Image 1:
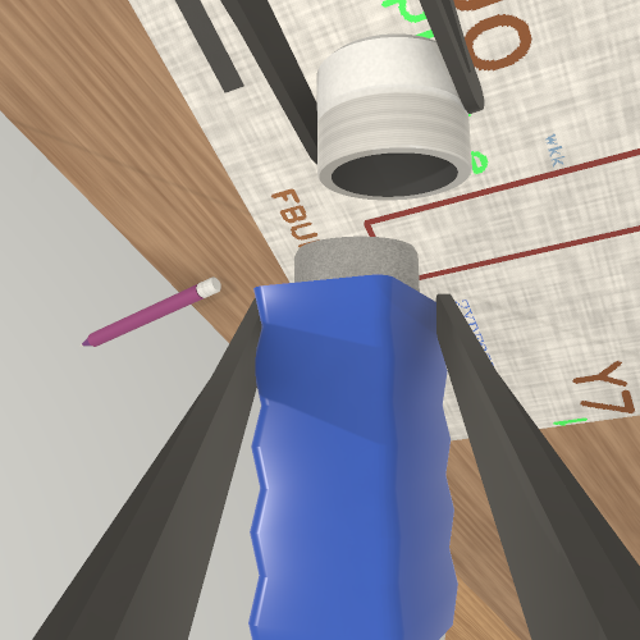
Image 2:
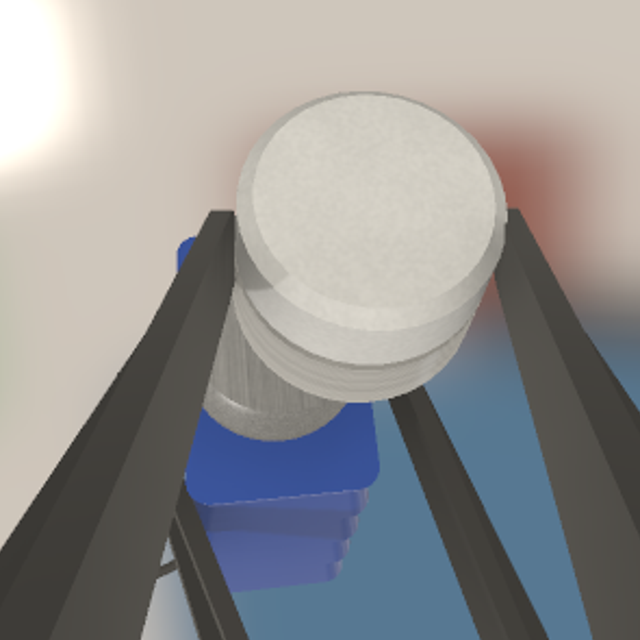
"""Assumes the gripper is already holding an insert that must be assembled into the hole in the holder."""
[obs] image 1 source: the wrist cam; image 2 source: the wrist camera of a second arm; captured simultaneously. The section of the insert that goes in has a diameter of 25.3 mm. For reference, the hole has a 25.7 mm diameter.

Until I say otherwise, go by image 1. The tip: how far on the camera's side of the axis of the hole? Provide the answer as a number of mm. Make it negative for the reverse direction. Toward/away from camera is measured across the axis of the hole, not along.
-4.2
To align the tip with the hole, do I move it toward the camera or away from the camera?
Toward
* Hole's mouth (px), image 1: (394, 176)
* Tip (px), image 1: (356, 251)
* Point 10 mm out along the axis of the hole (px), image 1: (396, 223)
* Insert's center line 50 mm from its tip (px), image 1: (361, 510)
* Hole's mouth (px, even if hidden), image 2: (353, 287)
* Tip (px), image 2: (277, 329)
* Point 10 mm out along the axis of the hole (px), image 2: (346, 319)
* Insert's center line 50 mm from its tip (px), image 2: (263, 445)
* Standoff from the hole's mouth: 14.5 mm
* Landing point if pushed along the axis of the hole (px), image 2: (283, 283)
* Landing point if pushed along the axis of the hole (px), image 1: (354, 184)
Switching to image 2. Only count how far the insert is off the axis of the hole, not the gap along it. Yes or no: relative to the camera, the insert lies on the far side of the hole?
No
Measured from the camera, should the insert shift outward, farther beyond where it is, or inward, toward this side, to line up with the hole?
Outward
